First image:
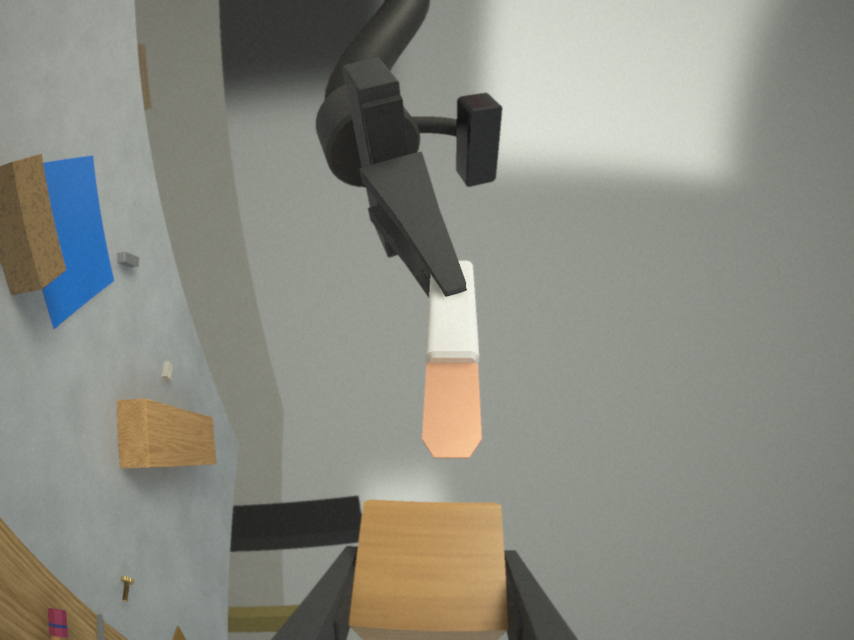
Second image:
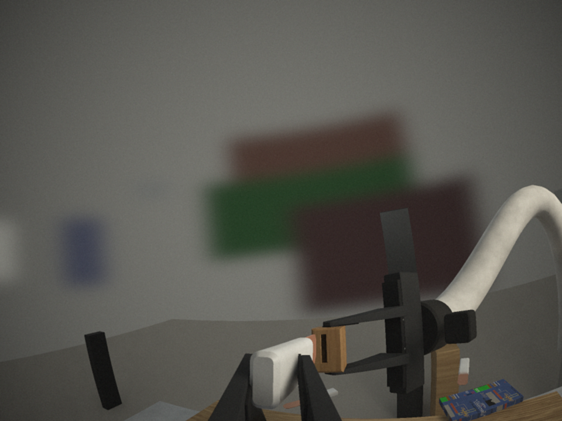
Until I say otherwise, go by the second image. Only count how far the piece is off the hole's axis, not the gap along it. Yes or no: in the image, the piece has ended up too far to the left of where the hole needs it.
Yes

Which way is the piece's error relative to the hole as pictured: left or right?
Left

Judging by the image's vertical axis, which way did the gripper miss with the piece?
Up

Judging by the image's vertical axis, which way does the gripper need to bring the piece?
Down
